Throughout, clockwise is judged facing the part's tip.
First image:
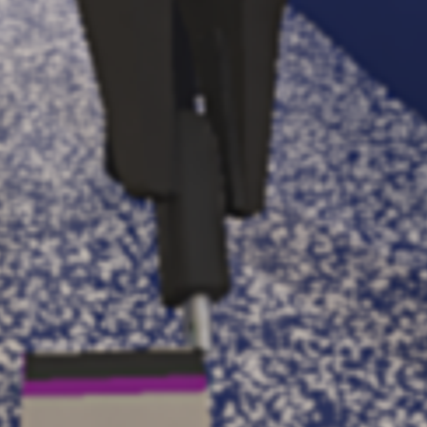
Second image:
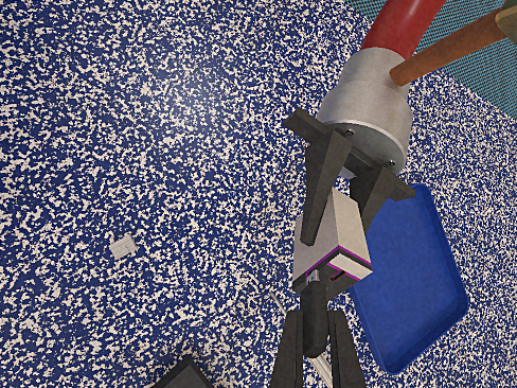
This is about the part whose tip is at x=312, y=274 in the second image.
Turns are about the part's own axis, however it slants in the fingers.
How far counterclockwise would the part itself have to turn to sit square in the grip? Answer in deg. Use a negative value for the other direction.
-31
